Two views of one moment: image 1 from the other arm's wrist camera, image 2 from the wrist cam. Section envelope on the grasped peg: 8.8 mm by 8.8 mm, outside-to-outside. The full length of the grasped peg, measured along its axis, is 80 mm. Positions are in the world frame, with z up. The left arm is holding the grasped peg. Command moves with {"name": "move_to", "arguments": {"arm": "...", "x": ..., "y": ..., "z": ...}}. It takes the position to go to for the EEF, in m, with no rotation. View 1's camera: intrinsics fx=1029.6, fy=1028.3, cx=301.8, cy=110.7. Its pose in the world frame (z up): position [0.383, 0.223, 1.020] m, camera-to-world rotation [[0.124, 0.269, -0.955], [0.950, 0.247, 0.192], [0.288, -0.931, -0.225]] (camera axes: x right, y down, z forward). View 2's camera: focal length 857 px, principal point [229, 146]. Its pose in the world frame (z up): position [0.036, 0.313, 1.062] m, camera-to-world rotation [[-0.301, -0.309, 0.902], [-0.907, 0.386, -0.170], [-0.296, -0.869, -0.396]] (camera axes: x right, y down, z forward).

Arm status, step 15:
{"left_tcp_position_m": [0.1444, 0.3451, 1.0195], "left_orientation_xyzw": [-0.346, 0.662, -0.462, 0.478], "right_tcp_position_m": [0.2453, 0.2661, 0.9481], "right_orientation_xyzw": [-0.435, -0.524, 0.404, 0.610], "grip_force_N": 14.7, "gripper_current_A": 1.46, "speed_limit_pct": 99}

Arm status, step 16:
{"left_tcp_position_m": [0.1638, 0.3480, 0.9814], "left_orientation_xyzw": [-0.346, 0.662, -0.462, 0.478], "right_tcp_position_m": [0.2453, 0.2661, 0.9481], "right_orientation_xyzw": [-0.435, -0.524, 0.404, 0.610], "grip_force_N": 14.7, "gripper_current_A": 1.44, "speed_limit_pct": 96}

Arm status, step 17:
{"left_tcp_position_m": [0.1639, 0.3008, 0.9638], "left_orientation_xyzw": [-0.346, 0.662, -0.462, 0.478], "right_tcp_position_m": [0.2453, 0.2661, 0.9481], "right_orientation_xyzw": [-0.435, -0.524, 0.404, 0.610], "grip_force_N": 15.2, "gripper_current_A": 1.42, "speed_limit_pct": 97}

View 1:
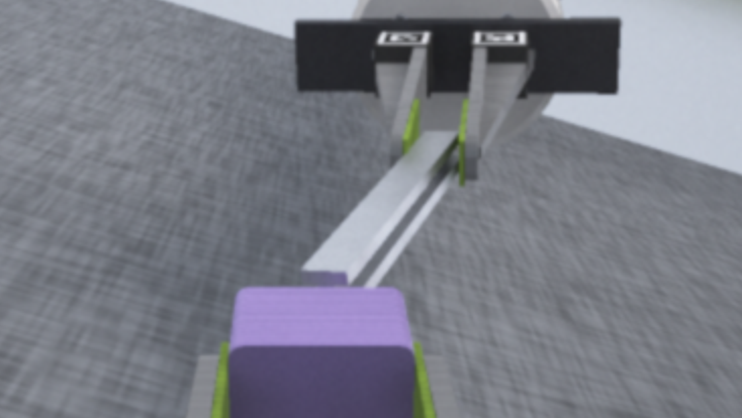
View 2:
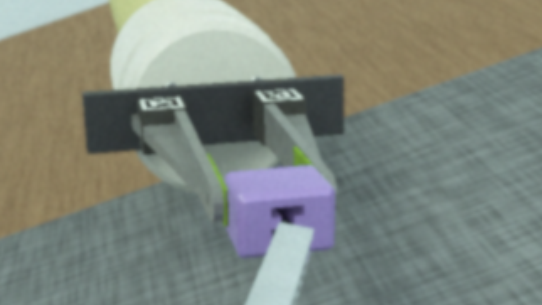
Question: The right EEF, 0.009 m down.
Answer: {"name": "move_to", "arguments": {"arm": "right", "x": 0.2453, "y": 0.2661, "z": 0.9391}}

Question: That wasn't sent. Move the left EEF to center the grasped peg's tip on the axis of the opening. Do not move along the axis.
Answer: {"name": "move_to", "arguments": {"arm": "left", "x": 0.1637, "y": 0.2994, "z": 0.9635}}
